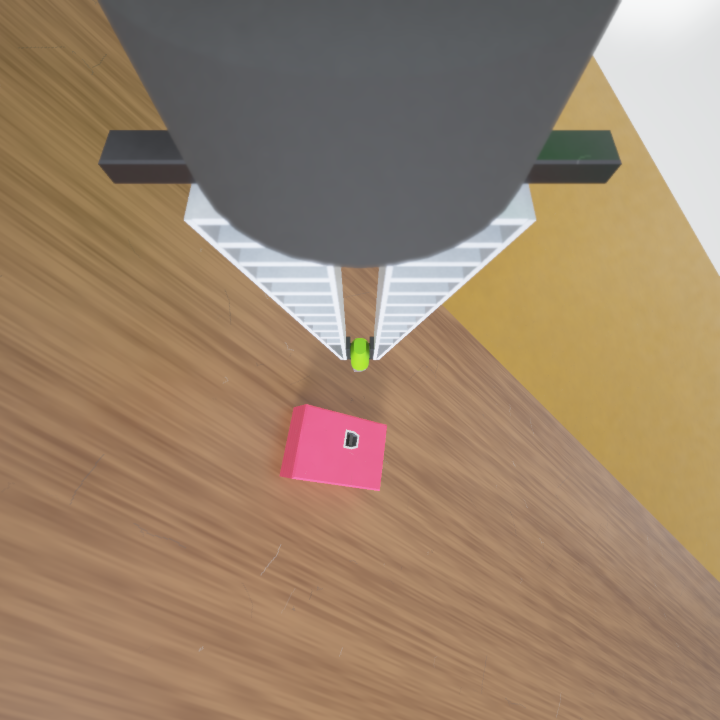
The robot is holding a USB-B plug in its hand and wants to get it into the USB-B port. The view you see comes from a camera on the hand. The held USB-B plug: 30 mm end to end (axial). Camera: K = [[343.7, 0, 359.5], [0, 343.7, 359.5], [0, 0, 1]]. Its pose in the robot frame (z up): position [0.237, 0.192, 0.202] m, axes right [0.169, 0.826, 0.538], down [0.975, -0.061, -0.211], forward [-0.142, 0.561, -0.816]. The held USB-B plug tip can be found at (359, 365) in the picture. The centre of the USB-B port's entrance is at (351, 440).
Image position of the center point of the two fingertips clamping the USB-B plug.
(359, 353)
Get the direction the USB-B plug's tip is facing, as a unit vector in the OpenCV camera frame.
[0.00, 0.34, 0.94]
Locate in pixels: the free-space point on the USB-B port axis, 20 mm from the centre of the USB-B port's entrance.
(370, 439)
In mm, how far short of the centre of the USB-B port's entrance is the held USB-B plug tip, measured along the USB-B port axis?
14.4 mm
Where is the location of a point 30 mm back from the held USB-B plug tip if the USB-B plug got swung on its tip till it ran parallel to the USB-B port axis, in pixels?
(390, 354)
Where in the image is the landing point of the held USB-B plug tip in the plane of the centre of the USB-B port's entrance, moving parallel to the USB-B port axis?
(347, 370)
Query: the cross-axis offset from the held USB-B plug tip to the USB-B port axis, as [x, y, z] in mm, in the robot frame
[42.6, -5.5, 0.0]
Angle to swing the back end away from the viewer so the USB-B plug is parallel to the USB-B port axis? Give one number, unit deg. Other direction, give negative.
+31
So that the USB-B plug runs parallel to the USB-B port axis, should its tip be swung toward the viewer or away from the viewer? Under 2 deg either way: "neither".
Toward
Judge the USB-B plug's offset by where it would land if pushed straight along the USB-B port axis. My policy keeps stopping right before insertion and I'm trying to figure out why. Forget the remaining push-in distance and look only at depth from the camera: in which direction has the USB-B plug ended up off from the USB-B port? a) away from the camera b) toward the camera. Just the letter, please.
a
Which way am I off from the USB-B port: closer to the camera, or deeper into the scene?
Deeper into the scene.
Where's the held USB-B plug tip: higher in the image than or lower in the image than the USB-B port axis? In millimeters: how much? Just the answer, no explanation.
Higher, 42.4 mm
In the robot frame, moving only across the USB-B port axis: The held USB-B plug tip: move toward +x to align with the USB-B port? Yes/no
Yes
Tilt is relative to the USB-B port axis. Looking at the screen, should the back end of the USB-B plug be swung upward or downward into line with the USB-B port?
downward
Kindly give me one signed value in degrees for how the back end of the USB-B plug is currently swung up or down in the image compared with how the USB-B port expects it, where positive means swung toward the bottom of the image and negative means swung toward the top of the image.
-13°
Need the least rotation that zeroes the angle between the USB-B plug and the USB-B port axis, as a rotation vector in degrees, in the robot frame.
[-31, 12, 0]
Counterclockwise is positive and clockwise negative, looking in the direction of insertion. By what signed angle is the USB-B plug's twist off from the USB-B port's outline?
+8°
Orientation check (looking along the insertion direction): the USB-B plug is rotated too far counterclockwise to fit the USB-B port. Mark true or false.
True
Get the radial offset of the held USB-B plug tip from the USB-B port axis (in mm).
43.0 mm
